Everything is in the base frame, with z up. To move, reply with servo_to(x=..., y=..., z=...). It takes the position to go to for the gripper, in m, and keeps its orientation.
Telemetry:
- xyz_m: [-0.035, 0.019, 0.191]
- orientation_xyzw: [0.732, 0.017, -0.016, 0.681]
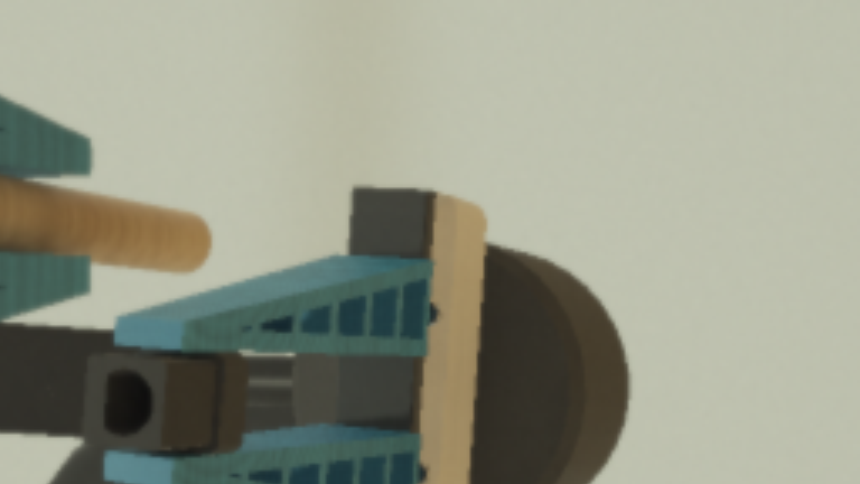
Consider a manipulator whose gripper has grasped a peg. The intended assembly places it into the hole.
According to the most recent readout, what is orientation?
[0.732, 0.017, -0.016, 0.681]
